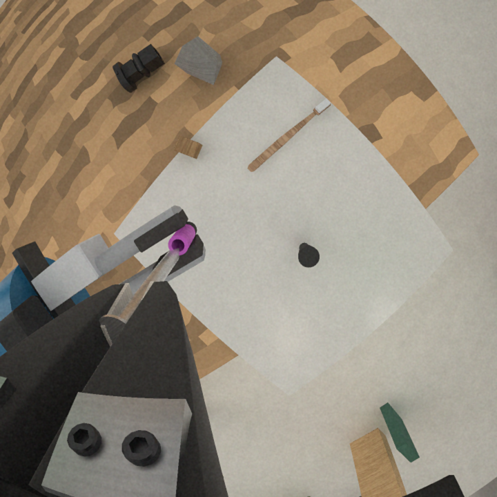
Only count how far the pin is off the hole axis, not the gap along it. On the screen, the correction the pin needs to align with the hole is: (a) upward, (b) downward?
(a) upward
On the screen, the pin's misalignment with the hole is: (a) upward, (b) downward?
(b) downward
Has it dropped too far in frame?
Yes
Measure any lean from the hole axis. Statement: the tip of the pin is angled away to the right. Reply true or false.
true
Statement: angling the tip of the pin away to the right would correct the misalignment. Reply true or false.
false
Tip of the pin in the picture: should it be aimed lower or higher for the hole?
lower
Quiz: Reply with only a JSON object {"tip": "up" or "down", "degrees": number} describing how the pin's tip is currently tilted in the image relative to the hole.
{"tip": "up", "degrees": 3}
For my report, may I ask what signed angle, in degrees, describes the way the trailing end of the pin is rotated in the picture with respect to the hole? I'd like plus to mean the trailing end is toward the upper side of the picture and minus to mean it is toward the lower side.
-3°
